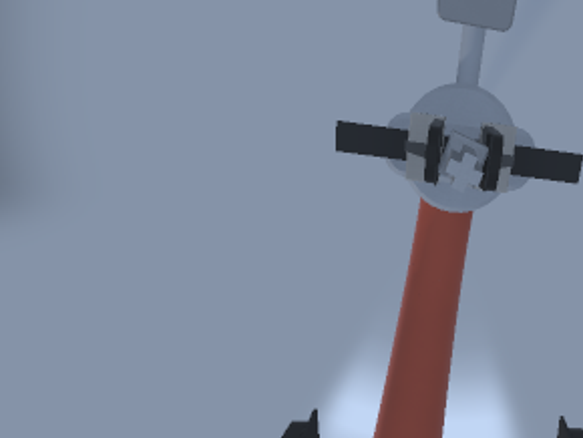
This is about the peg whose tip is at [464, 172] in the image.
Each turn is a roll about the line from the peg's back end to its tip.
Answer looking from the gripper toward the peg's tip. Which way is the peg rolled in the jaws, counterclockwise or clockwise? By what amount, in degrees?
16° counterclockwise

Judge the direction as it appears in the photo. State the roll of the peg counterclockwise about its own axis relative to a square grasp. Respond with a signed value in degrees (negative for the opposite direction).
-16

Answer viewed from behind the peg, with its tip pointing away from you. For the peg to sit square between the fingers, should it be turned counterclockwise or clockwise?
clockwise
